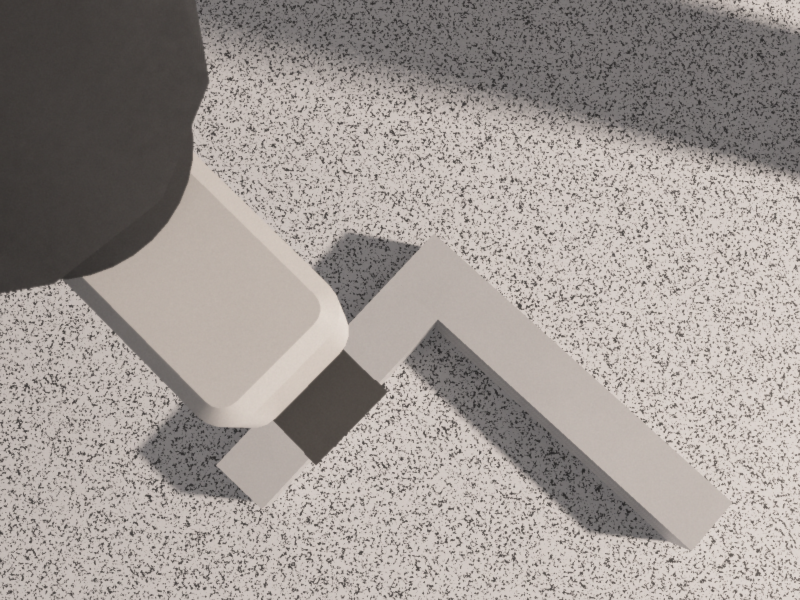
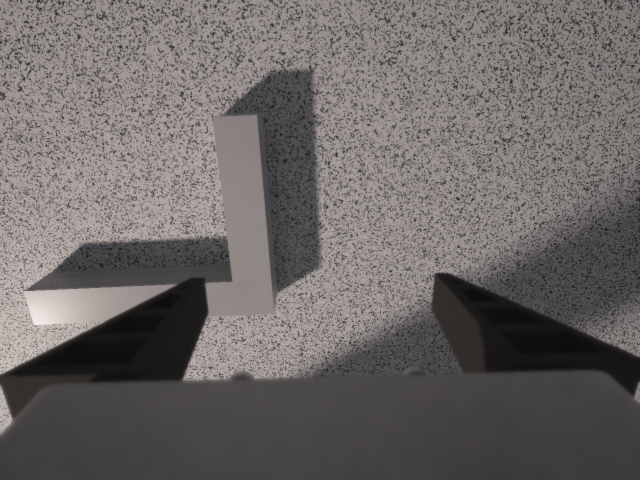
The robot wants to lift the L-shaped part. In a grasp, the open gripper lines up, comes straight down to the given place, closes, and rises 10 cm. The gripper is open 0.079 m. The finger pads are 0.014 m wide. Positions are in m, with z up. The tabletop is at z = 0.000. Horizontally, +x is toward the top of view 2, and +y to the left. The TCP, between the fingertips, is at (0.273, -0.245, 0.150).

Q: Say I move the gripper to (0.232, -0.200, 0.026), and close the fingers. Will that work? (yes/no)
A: yes

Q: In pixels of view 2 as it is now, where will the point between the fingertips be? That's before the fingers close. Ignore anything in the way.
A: (248, 263)

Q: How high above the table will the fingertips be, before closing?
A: 0.026 m

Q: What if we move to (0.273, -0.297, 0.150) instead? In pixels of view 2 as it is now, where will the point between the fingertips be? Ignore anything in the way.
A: (467, 291)

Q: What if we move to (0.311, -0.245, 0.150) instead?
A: (320, 186)

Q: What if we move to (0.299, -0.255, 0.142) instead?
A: (348, 213)

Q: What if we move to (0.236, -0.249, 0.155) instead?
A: (330, 390)
